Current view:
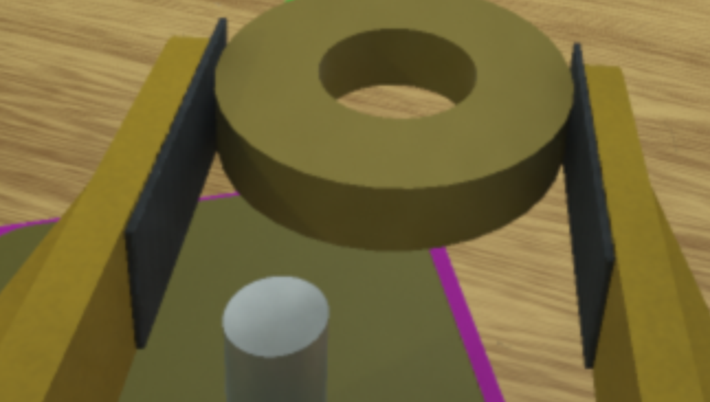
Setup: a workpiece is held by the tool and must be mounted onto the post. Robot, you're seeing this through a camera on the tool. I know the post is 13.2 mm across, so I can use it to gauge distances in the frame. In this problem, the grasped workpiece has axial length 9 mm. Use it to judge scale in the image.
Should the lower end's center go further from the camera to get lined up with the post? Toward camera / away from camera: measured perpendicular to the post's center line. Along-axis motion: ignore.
no
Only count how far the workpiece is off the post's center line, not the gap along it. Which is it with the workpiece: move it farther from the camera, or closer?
Move it closer to the camera, 5 mm.
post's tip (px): [276, 314]
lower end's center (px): [395, 129]
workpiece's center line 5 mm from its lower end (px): [397, 96]
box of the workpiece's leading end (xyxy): [217, 37, 564, 252]
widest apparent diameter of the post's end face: 106 px
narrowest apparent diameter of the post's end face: 78 px
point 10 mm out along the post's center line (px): [276, 256]
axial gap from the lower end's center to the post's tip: 26 mm
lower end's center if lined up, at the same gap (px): [275, 156]
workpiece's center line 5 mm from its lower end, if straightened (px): [397, 96]
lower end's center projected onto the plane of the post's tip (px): [385, 281]
